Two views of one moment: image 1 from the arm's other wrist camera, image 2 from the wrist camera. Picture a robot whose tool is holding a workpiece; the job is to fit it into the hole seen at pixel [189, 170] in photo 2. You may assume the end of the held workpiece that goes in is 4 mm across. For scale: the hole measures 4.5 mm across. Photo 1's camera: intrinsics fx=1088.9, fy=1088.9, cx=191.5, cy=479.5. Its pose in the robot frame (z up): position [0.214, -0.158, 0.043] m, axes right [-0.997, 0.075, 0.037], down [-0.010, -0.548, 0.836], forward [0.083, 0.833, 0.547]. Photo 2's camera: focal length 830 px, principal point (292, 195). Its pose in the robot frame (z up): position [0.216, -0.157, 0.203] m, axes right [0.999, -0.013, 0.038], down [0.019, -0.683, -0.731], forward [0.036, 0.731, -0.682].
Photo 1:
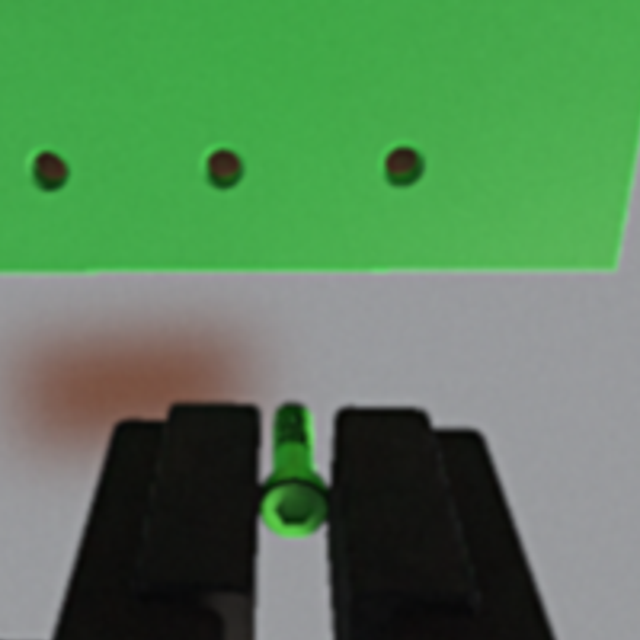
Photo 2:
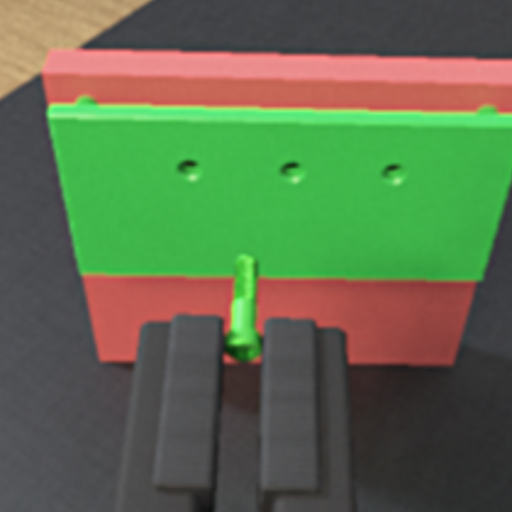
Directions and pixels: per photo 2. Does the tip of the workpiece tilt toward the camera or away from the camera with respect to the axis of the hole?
toward

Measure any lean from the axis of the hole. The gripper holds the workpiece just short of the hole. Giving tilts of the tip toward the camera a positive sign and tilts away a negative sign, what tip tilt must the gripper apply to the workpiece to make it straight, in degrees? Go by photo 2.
-3°

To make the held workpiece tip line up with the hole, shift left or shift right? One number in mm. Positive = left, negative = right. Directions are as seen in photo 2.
12.2

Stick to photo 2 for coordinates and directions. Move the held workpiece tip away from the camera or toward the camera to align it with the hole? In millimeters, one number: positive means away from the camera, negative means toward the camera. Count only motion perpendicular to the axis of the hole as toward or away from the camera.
14.5

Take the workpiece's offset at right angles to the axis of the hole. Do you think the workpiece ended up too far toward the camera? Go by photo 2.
Yes

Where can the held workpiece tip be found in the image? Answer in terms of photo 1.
(292, 417)

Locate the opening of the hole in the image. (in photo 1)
(402, 165)

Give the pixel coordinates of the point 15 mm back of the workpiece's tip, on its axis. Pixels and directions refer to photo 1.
(294, 493)

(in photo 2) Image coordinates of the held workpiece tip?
(247, 262)

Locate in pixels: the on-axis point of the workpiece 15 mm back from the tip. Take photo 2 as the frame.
(243, 336)

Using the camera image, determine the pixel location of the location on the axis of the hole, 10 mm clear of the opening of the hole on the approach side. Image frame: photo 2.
(185, 202)

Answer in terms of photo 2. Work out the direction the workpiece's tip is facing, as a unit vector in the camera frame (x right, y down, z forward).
[0.00, -0.72, 0.69]

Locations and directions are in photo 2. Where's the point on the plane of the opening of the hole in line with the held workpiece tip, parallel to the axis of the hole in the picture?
(252, 121)

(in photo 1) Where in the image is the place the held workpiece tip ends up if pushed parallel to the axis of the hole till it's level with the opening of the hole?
(291, 269)

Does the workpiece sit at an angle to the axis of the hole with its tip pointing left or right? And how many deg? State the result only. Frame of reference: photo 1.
left, 1°
